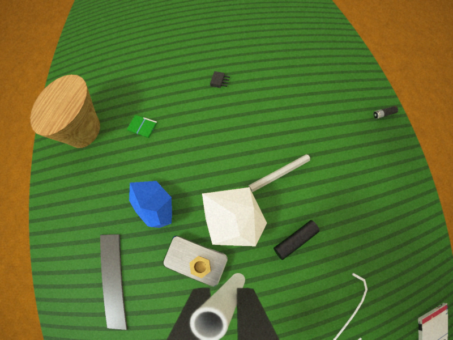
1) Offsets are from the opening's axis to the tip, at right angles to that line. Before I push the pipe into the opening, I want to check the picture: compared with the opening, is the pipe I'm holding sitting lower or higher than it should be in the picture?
lower

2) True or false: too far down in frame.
True

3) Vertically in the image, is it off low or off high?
Low

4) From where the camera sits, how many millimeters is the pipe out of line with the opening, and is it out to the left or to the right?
32.5 mm, to the right

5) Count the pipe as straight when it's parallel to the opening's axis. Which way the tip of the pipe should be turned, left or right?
It should be turned to the left.

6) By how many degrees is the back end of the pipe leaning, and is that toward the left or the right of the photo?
6°, toward the left.
